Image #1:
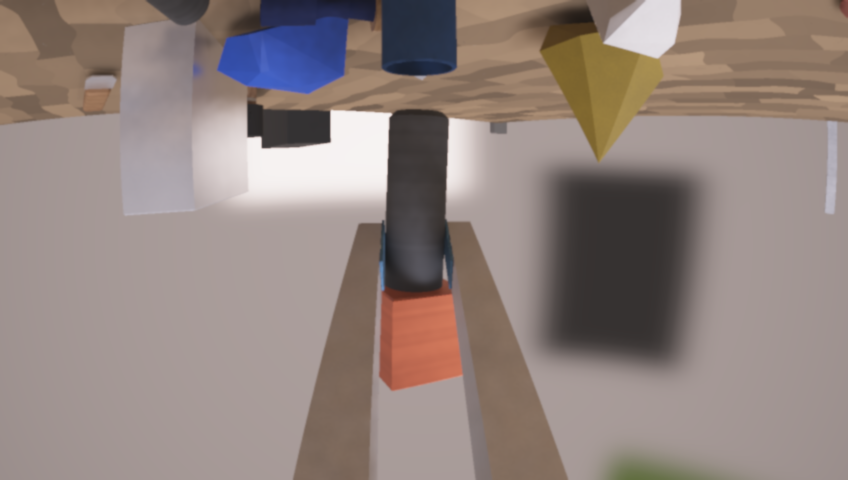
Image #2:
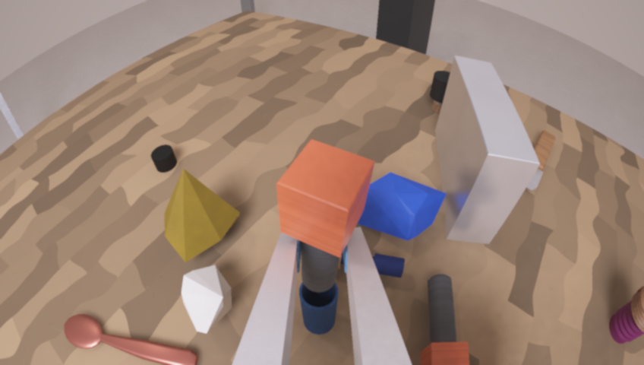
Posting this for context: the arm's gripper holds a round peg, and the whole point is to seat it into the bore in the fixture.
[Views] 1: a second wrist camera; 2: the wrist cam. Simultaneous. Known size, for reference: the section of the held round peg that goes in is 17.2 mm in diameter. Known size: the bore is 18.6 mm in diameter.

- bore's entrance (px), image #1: (419, 68)
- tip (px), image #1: (419, 112)
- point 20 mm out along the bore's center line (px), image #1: (419, 138)
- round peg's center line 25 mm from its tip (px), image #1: (416, 199)
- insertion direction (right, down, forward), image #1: [-0.01, -0.98, -0.18]
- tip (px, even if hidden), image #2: (318, 278)
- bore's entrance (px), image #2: (318, 291)
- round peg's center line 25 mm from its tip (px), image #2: (320, 254)
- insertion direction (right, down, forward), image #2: [0.00, 0.68, 0.73]
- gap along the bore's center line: 12.4 mm
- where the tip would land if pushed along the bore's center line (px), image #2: (318, 288)
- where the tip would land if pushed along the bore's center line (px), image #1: (418, 70)
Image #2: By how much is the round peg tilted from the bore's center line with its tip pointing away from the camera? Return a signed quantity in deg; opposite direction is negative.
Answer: 0
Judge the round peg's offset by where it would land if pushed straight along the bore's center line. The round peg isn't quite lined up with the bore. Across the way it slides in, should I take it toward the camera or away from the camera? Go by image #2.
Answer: toward
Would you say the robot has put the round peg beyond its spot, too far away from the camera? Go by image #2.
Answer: Yes
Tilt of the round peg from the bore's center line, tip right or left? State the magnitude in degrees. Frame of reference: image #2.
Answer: 3° left
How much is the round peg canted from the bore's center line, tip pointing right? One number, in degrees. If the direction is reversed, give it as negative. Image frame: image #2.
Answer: -3
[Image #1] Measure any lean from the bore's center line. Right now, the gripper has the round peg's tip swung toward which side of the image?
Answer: Right
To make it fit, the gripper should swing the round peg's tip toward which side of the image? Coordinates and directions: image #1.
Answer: Left
